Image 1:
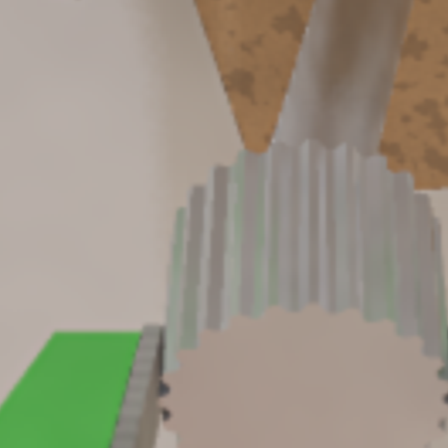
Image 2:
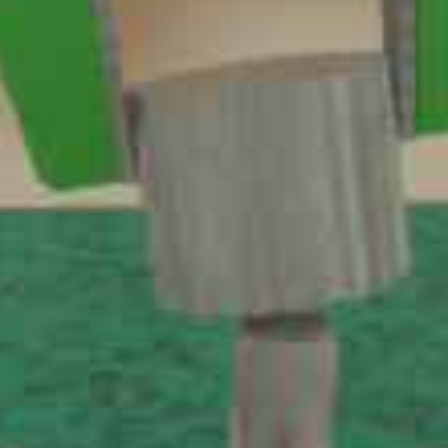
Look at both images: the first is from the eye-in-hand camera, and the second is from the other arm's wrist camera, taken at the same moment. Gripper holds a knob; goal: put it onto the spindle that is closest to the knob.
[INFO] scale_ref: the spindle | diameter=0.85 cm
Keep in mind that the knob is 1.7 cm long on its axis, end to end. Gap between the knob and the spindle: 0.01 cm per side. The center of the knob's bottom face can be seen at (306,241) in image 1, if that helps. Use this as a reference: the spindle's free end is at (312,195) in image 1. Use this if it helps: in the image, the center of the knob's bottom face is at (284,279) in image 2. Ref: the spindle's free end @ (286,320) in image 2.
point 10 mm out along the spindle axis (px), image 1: (288,284)
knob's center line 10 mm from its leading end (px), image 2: (268,159)

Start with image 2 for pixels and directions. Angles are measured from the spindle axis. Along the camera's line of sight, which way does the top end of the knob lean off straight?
Toward the camera

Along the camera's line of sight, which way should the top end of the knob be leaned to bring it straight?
Away from the camera
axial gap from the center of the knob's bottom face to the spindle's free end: 2.9 mm

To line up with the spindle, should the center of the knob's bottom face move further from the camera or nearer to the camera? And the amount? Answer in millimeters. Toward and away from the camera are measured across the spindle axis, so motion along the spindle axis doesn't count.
2.3 mm nearer
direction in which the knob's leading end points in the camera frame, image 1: [0.00, -0.71, 0.71]

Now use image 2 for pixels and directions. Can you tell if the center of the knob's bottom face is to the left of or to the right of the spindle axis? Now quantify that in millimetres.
0.4 mm left

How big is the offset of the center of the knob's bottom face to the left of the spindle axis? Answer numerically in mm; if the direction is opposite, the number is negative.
0.4
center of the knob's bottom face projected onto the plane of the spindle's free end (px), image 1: (312,217)
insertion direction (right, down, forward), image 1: [0.18, -0.70, 0.69]

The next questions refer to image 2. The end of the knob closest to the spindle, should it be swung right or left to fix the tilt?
It should be swung left.

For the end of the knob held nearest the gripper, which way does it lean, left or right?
left
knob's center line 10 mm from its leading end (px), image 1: (306,335)
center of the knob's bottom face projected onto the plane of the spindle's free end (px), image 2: (282,313)

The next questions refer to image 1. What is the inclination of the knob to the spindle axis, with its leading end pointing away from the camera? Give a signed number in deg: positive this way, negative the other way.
2

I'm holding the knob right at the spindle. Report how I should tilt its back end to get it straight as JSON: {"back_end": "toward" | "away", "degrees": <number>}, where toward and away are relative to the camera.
{"back_end": "away", "degrees": 2}
